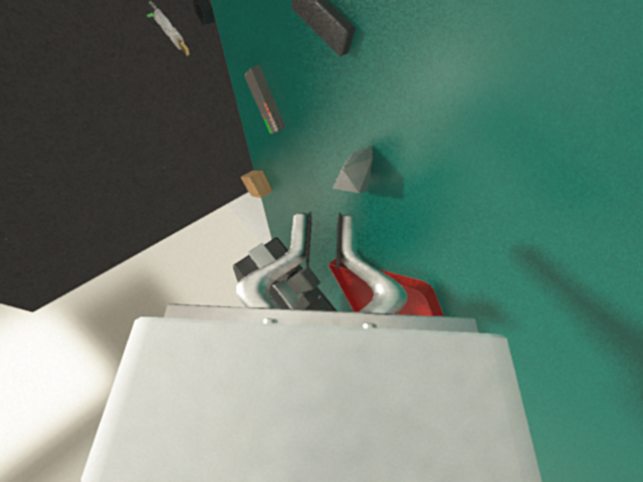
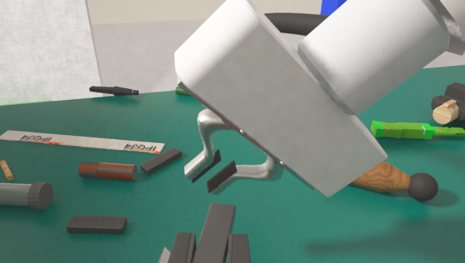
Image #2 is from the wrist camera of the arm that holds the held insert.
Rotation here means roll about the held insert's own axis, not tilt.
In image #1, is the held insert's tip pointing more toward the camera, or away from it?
toward
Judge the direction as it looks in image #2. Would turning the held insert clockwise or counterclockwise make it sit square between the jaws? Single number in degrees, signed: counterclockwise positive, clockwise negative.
0
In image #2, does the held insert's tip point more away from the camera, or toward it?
away
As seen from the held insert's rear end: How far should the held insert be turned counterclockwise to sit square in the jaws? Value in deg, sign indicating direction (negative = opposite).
0
